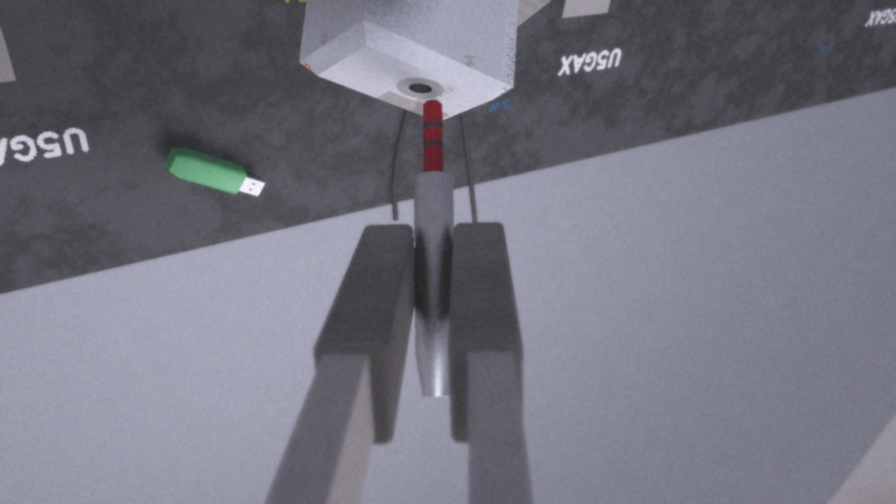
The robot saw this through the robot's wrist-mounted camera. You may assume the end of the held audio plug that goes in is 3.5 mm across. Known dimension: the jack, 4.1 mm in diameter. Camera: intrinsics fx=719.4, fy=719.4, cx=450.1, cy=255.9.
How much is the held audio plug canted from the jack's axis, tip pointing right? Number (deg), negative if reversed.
-5
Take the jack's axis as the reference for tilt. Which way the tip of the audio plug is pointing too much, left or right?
It points too much to the left.
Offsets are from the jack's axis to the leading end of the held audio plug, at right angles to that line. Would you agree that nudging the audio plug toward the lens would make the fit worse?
No
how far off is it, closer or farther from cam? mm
farther, 2 mm
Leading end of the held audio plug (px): (432, 102)
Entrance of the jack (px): (420, 88)
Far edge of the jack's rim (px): (420, 93)
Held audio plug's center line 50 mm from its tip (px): (436, 388)
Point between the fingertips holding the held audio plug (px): (434, 261)
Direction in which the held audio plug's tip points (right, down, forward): [-0.02, -0.98, 0.20]
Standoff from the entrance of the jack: 1 mm
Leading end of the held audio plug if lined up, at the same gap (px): (419, 95)
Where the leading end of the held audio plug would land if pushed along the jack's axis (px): (433, 94)
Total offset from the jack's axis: 3 mm
